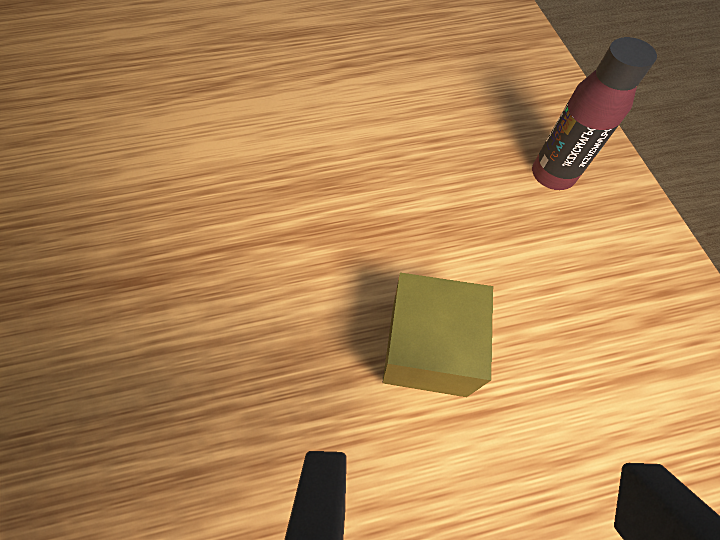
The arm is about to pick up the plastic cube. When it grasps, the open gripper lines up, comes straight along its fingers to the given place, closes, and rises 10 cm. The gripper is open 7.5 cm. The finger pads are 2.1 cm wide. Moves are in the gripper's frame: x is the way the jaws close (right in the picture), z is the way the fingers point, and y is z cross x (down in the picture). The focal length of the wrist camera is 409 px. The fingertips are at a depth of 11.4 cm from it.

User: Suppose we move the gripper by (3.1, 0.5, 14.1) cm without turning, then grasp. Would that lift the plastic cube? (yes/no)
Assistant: no

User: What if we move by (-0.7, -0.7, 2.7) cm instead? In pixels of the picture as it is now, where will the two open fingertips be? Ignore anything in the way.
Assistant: (330, 411) and (549, 418)
